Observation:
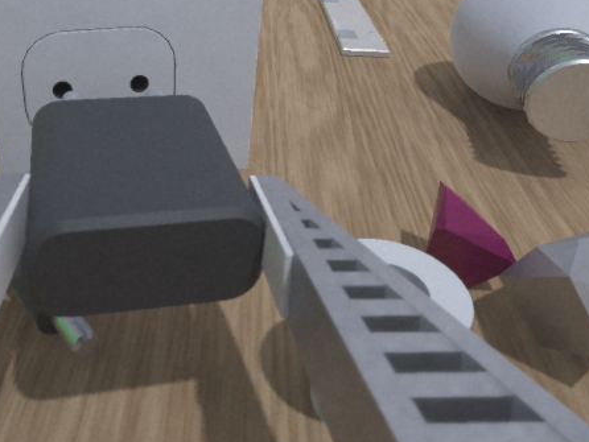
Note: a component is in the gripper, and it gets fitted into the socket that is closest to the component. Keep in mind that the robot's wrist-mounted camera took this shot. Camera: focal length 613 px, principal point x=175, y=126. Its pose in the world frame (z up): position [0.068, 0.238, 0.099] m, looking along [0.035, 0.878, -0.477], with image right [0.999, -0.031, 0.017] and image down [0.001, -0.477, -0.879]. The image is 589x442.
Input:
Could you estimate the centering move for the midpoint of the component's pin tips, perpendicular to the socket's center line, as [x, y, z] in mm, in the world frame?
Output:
[-1.5, -0.3, -1.7]
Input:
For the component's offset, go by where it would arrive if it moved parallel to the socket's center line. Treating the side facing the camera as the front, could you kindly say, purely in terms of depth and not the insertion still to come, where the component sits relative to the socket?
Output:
In front of it
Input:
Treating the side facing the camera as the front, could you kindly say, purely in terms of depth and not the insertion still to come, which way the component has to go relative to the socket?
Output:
Toward the back
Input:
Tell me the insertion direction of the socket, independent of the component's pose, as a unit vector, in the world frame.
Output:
[-0.20, 0.98, 0.00]
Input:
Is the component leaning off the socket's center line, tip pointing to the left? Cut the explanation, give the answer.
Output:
no
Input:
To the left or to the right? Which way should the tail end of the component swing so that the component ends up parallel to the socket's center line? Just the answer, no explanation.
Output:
right
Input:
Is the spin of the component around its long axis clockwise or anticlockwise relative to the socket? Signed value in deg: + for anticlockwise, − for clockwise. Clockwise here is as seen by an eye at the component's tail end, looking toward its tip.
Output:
-1
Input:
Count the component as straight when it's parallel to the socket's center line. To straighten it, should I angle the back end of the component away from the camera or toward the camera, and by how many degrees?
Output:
Away from the camera, 2 degrees
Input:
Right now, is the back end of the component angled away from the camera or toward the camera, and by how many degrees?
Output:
Toward the camera, 2 degrees
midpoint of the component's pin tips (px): x=113, y=96
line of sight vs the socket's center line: 26 degrees
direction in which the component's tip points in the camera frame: [-0.18, -0.46, 0.87]
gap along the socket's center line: 0.98 cm
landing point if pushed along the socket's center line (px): x=107, y=80
